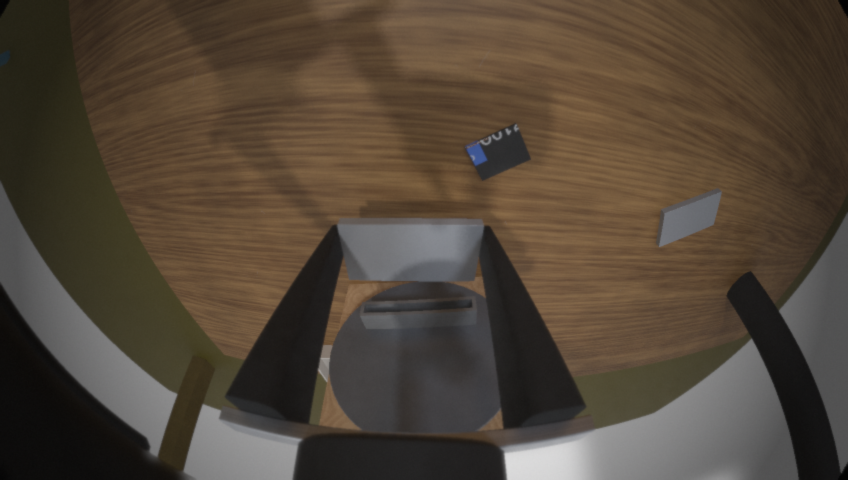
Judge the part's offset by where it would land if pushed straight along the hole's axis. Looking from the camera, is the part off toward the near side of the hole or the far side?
Near side
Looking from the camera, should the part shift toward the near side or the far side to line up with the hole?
Far side
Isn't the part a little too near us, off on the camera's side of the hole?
Yes
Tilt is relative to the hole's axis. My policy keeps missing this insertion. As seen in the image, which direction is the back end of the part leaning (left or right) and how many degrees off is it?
Right, 7 degrees
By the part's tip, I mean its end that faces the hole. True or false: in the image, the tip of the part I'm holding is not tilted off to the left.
False
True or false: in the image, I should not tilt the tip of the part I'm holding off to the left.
True
